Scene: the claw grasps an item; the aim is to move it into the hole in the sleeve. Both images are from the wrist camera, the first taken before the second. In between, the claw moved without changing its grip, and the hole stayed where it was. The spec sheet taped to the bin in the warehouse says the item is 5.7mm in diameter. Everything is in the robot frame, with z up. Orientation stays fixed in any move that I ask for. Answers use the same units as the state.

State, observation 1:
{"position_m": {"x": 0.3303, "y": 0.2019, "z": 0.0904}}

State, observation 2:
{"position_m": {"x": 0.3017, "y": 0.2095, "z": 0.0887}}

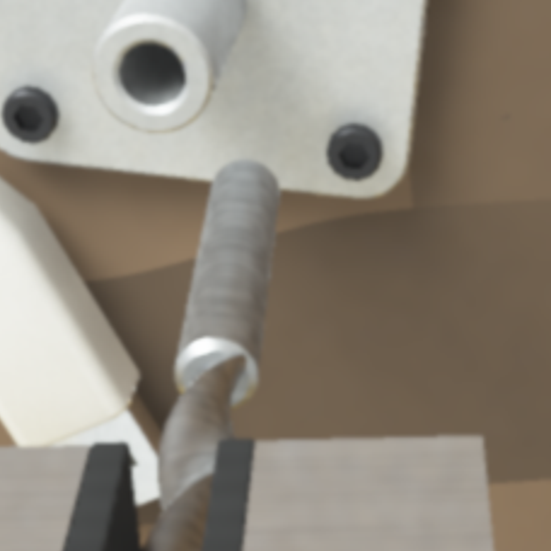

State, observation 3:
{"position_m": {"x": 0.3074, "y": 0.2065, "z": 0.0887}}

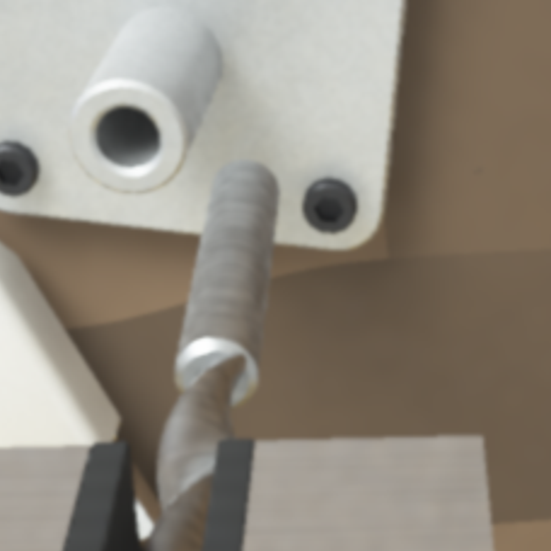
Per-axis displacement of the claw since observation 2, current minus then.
{"x": 0.0057, "y": -0.0030, "z": 0.0000}
